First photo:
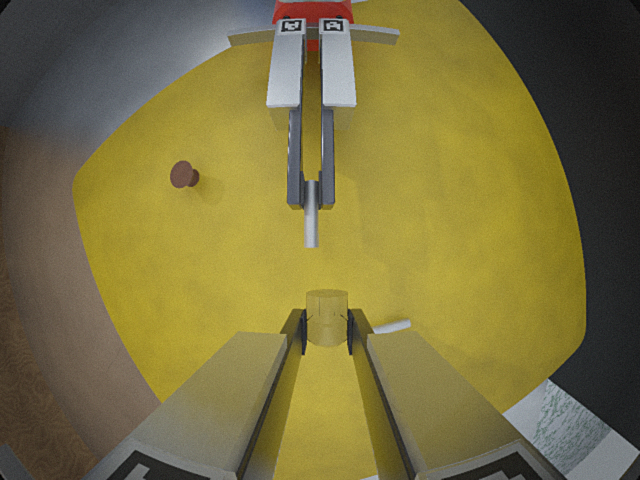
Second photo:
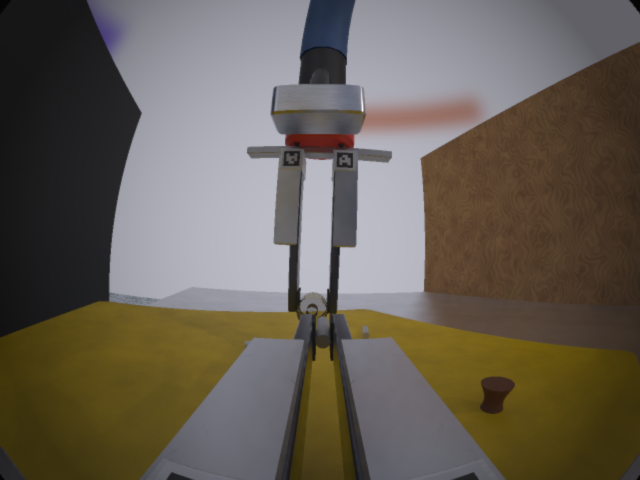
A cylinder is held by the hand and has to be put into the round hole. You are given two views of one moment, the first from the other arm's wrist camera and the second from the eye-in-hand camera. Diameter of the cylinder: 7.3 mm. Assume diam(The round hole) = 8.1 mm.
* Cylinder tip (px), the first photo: x=311, y=247
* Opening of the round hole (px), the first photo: x=327, y=292
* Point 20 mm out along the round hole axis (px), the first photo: x=326, y=253
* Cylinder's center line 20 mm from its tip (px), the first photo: x=311, y=207
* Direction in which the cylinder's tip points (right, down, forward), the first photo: [0.00, 1.00, 0.00]
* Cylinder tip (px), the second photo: x=322, y=322
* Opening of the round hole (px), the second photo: x=311, y=312
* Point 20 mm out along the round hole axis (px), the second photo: x=310, y=320
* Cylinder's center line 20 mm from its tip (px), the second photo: x=322, y=332
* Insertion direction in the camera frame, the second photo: [0.01, 0.03, 1.00]
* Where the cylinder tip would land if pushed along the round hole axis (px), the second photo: x=322, y=312
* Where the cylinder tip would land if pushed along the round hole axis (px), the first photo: x=311, y=293
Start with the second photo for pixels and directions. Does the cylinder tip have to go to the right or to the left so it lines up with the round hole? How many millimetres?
7.7 mm left
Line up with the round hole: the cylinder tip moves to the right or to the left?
Left
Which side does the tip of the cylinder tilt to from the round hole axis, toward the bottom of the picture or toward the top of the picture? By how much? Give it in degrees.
0°
